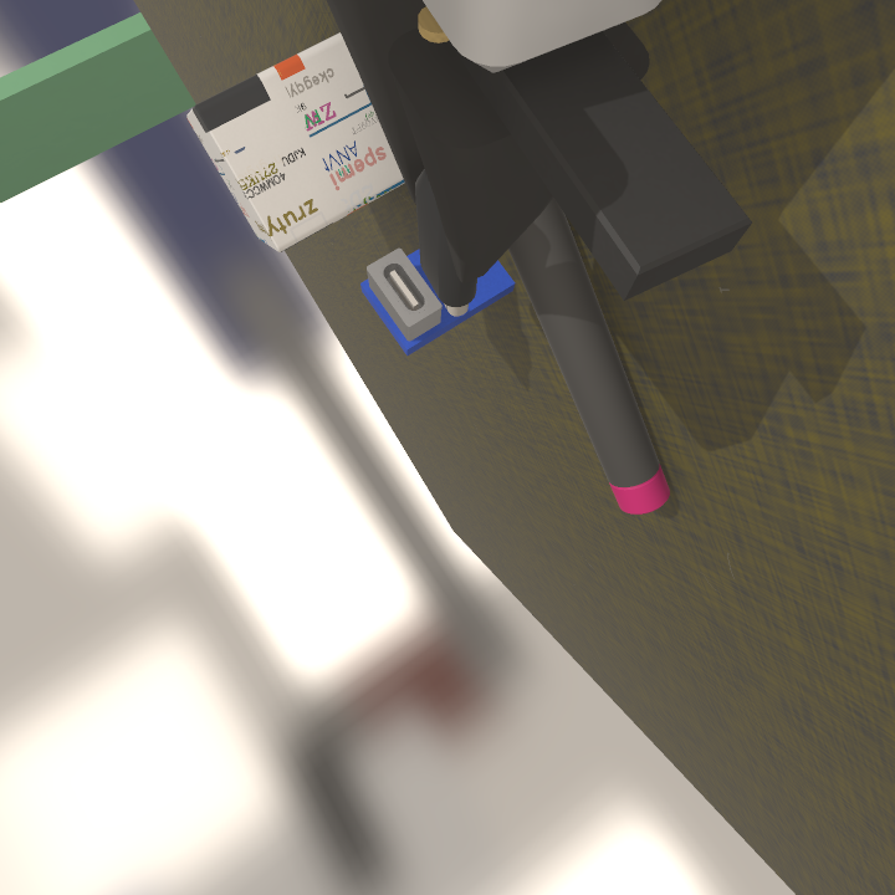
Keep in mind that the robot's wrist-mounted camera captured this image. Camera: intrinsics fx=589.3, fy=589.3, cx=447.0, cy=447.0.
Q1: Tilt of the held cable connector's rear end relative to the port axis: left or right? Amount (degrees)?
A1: Left, 2.8 degrees
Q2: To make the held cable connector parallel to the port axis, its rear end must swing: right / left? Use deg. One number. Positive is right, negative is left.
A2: 2.8
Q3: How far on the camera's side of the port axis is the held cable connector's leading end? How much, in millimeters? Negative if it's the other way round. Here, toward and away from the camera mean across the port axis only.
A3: 10.2
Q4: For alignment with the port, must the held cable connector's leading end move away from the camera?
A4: Yes
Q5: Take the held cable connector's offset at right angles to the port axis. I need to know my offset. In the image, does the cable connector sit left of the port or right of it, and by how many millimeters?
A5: Right of it, 13.0 mm
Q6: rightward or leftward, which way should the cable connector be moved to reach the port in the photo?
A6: leftward
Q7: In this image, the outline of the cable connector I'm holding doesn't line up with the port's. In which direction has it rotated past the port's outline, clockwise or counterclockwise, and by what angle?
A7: Clockwise, 7.6°.
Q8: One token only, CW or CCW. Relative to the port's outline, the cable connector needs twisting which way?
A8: CCW
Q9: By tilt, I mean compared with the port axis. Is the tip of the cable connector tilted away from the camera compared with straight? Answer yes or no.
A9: no
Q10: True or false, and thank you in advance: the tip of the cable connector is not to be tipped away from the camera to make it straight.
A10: False
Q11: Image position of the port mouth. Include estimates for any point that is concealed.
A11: [404, 286]
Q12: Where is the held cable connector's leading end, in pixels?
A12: [448, 291]
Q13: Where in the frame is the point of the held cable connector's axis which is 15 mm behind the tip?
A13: [448, 258]
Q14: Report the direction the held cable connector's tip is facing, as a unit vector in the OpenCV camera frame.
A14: [0.00, 0.30, 0.95]
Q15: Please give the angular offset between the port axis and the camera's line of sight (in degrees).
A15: 27.7 degrees
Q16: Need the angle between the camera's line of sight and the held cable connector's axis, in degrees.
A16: 32.3 degrees
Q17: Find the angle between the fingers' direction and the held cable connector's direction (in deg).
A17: 0.0 degrees
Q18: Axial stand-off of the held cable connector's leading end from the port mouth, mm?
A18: 17.7 mm
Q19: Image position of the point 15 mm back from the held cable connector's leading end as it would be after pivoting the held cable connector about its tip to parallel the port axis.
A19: [451, 263]
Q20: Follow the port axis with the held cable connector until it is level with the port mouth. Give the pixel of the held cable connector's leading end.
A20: [445, 318]
